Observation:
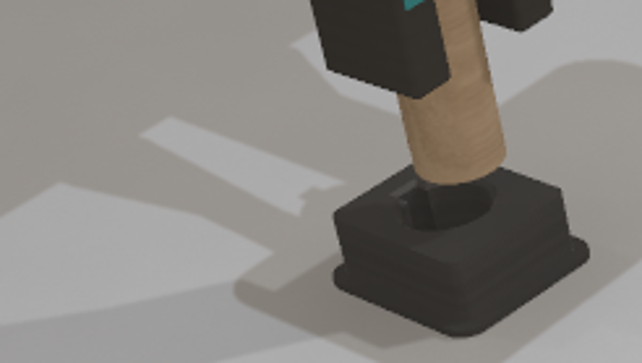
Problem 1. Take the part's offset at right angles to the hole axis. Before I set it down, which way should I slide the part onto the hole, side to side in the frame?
Left

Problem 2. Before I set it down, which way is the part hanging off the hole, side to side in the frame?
Right

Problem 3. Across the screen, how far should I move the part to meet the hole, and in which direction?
3 mm to the left

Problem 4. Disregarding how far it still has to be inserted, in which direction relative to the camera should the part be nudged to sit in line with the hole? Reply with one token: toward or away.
away
